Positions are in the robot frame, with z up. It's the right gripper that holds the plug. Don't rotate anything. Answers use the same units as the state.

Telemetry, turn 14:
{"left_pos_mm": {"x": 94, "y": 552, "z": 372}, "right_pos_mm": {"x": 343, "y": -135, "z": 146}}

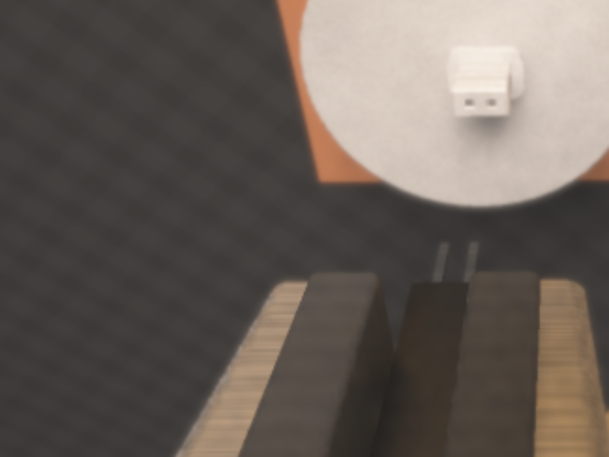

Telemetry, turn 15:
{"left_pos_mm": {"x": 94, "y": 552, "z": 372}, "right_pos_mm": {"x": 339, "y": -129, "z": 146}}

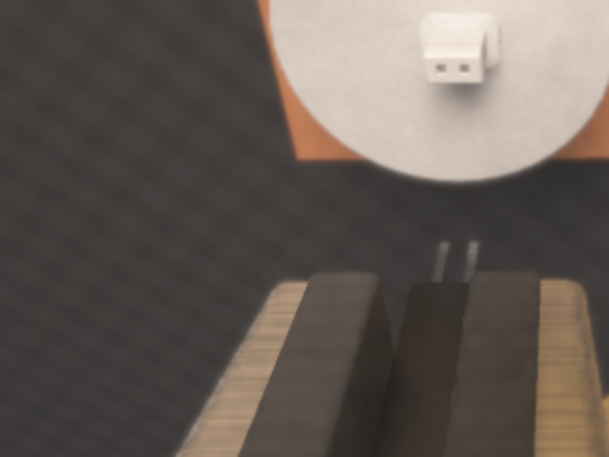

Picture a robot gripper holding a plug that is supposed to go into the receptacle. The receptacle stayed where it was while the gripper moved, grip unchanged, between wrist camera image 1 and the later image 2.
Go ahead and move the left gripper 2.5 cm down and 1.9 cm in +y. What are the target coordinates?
{"x": 94, "y": 571, "z": 347}
